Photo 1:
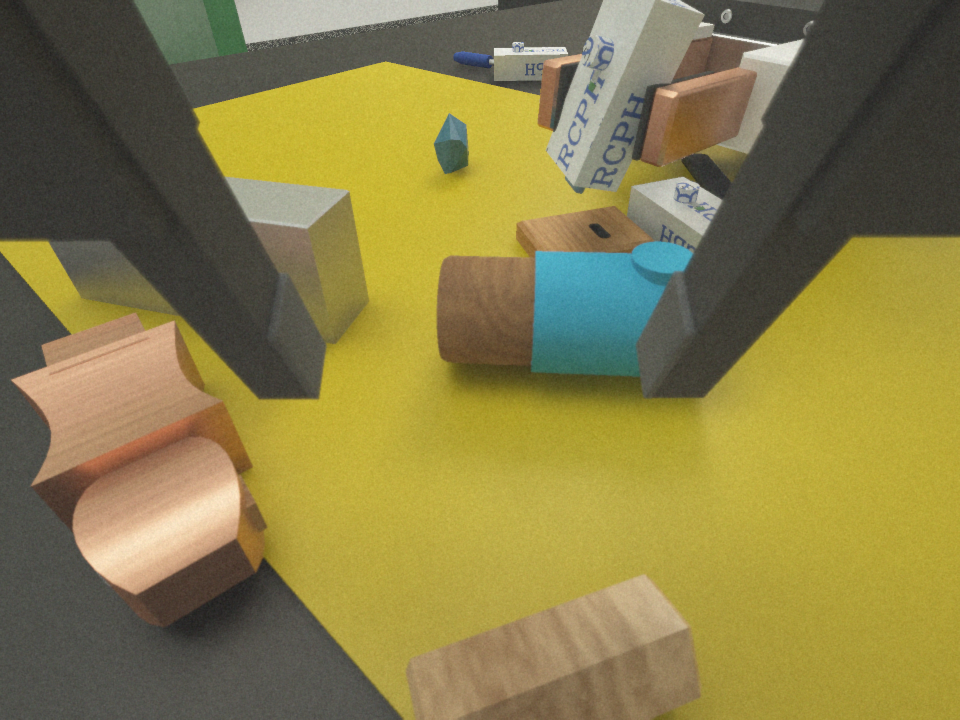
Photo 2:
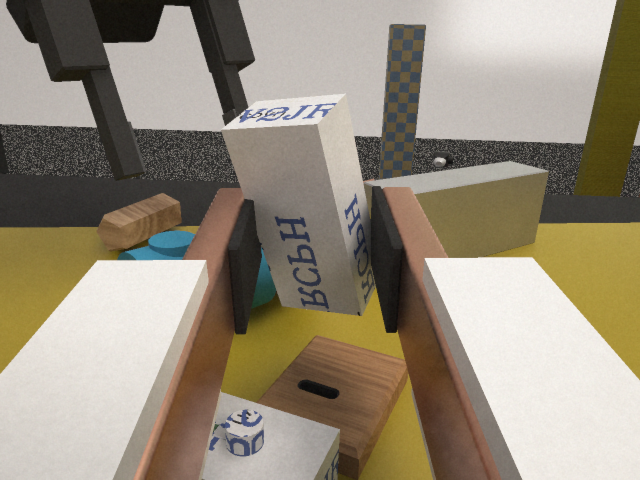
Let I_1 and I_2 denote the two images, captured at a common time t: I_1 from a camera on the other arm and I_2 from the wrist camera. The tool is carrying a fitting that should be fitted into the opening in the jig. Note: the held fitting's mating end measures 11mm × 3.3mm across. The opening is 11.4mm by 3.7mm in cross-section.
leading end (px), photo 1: (573, 185)
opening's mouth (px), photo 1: (599, 230)
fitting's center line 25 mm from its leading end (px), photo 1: (604, 114)
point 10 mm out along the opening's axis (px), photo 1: (602, 205)
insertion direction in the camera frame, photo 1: [0.02, 0.76, 0.65]
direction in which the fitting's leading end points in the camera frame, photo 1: [-0.29, 0.70, 0.66]
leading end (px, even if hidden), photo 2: (335, 305)
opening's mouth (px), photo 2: (318, 389)
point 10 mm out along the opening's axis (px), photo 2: (319, 359)
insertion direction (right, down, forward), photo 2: [-0.02, 0.93, 0.37]
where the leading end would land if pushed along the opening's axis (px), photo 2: (333, 362)
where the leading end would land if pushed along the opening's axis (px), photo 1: (568, 237)
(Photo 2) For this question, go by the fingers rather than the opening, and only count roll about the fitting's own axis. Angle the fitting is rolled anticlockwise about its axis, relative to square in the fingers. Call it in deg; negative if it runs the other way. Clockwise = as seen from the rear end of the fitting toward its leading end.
-24
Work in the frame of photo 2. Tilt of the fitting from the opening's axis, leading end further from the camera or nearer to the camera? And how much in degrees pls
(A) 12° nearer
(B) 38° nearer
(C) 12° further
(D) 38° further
C
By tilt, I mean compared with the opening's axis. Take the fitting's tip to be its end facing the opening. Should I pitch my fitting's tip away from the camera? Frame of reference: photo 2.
No.
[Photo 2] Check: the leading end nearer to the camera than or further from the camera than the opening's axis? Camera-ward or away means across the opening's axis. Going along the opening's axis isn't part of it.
further
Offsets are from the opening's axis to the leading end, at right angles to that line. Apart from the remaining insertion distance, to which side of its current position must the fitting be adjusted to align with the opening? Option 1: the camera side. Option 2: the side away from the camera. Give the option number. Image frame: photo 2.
1
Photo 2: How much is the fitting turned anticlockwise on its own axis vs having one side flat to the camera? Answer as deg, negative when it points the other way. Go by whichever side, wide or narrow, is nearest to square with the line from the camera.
-31
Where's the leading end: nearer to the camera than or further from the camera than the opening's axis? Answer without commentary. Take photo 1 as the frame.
nearer
